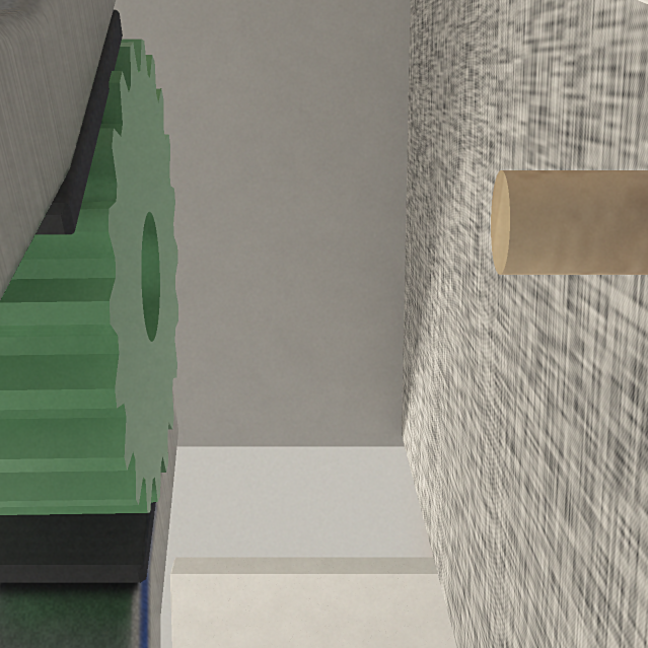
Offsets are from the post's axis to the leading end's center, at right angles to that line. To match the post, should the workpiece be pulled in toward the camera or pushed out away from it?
Pushed out
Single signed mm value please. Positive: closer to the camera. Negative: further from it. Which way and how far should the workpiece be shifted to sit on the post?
-18.7
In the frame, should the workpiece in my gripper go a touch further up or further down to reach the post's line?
up
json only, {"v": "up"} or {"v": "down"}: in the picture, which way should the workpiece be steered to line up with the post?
{"v": "up"}
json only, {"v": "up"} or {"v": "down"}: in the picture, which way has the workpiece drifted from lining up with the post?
{"v": "down"}
